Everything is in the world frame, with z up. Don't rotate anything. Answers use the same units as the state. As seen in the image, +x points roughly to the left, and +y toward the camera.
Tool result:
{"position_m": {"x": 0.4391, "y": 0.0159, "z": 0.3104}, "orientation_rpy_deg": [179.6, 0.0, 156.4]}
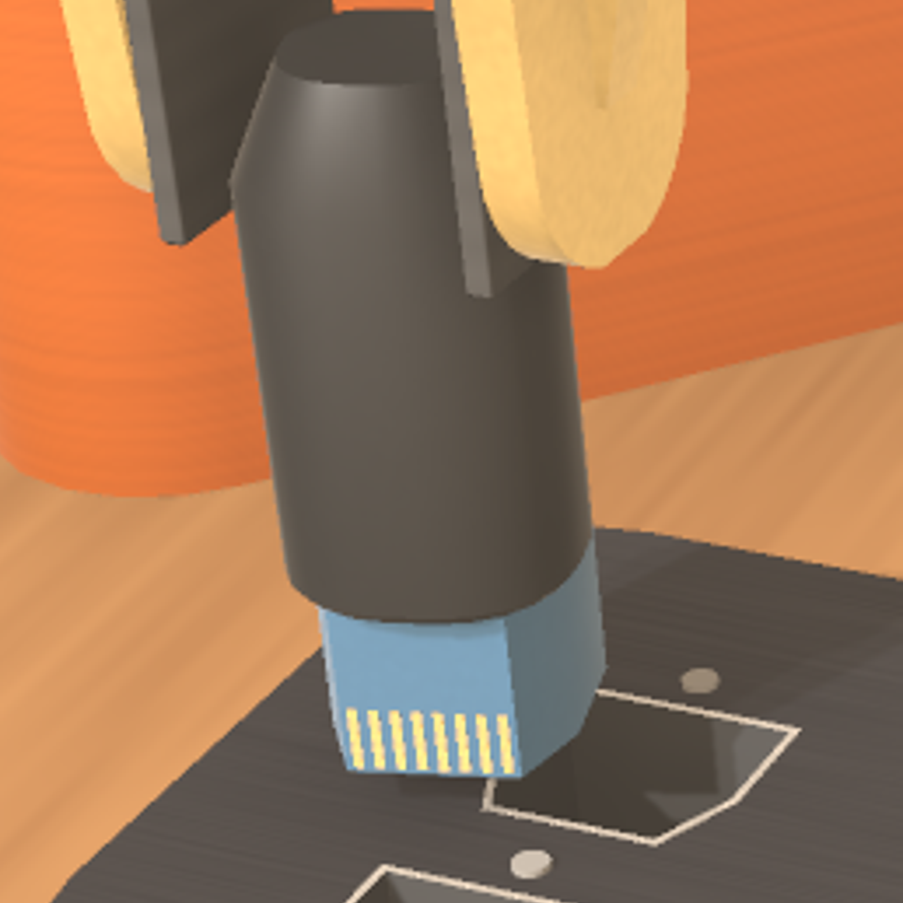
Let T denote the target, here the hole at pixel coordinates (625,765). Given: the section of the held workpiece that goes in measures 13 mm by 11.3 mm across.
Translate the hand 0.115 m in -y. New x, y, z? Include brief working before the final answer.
Now at {"x": 0.4391, "y": 0.0159, "z": 0.3104}
Move by {"x": 0.0000, "y": -0.1150, "z": 0.0000}
x: 0.4391 + 0.0000 = 0.4391
y: 0.0159 - 0.1150 = -0.0991
z: 0.3104 + 0.0000 = 0.3104
=> {"x": 0.4391, "y": -0.0991, "z": 0.3104}
